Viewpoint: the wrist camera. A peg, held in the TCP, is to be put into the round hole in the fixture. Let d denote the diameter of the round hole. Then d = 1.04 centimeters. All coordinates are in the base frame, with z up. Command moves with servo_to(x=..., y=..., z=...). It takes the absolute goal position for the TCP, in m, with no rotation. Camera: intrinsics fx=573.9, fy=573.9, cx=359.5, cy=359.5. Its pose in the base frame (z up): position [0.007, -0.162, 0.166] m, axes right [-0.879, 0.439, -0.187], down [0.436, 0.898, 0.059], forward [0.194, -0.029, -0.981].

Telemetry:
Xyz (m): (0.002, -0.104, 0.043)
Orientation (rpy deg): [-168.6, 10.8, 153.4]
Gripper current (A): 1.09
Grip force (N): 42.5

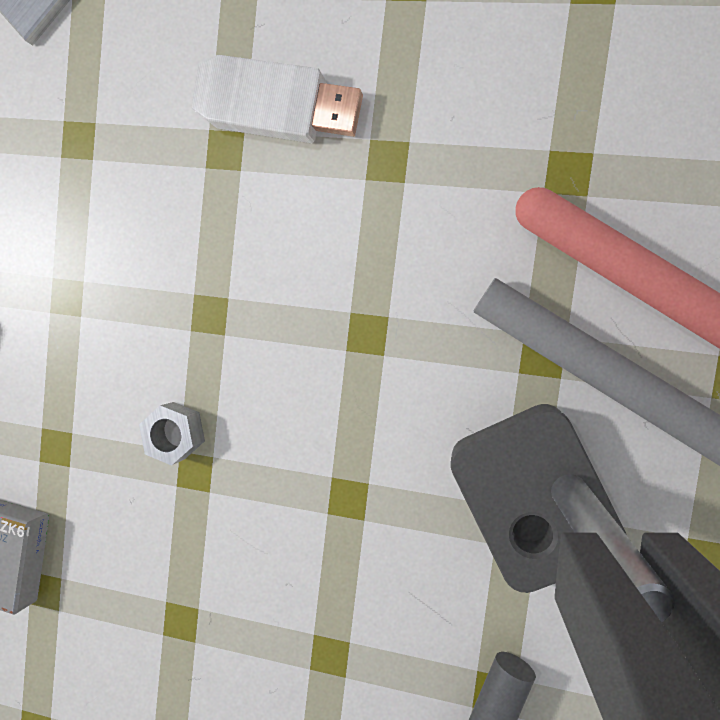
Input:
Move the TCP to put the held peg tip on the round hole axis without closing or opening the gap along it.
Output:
servo_to(x=0.015, y=-0.096, z=0.043)
